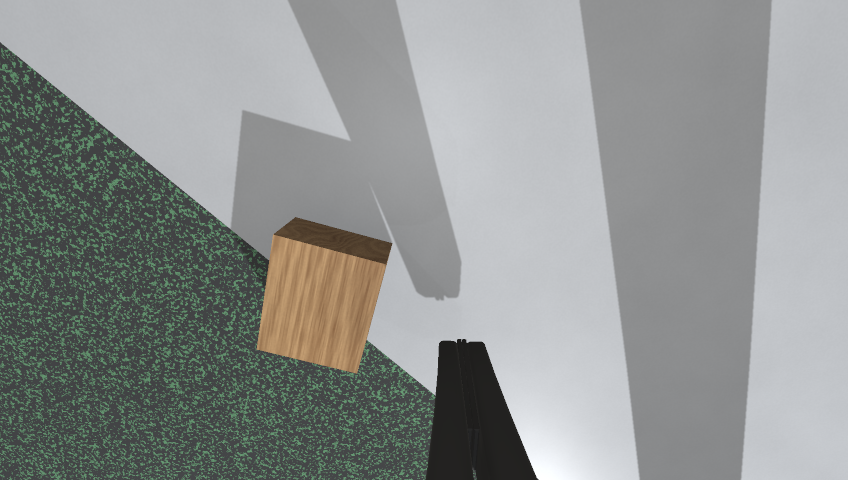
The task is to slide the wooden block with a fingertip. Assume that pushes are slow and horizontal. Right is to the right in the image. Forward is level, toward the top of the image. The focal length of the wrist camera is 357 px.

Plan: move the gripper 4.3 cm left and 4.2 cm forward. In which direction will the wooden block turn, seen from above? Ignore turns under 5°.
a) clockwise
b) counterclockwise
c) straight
b

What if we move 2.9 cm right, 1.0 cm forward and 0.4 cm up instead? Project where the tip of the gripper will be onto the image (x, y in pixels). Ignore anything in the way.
(546, 342)

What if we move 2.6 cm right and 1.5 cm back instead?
(527, 388)

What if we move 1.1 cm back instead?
(459, 378)
